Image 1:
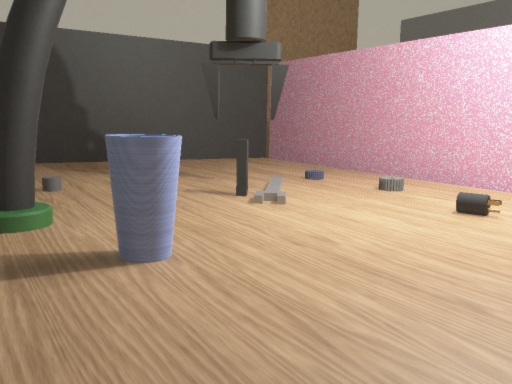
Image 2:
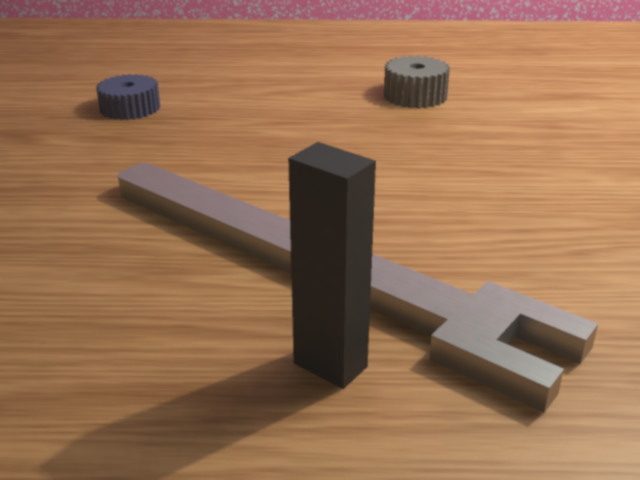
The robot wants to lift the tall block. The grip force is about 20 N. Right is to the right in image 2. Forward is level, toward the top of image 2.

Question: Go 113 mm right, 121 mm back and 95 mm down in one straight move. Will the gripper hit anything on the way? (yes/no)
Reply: no
